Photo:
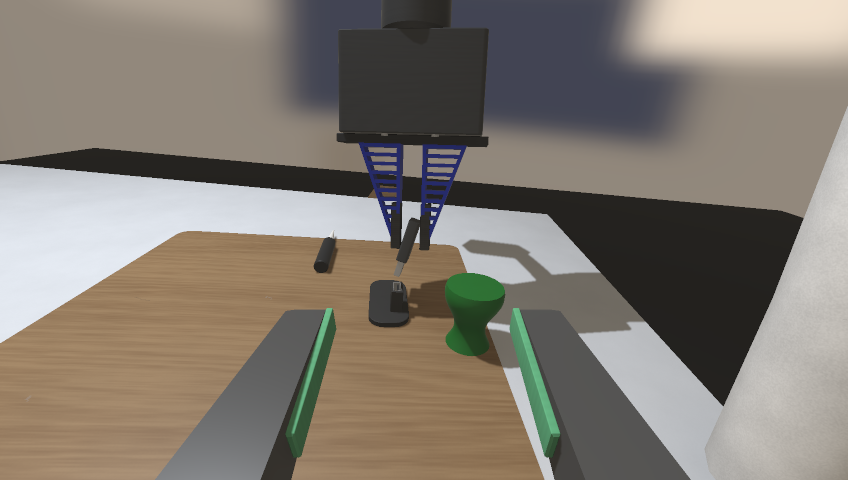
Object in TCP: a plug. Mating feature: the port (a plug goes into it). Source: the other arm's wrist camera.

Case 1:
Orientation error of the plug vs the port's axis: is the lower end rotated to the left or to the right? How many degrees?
Left, 14.2 deg
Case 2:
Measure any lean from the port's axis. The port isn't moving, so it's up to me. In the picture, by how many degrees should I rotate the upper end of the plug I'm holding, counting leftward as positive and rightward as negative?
14.2°
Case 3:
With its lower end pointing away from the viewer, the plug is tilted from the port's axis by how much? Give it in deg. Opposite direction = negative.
-6.5
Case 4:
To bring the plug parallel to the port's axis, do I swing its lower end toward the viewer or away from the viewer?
Away
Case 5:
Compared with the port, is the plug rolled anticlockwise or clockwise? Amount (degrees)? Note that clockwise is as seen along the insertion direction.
Hard to tell from this view: probably between 28.0 deg clockwise and 2.0 deg anticlockwise. I'd look again from closer, or from another side.
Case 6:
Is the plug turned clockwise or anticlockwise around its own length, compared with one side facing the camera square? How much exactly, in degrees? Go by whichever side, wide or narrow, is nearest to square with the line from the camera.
Unclear from this view: probably between 8.0 deg clockwise and 22.0 deg anticlockwise. A closer look or another angle would help.
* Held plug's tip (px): [397, 273]
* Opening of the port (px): [397, 286]
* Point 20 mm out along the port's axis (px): [398, 262]
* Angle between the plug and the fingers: 16.9 deg
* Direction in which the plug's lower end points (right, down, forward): [-0.32, 0.92, 0.22]
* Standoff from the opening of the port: 1.01 cm
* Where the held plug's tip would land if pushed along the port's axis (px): [396, 285]
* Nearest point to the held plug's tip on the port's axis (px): [397, 274]
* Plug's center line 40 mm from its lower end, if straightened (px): [400, 223]
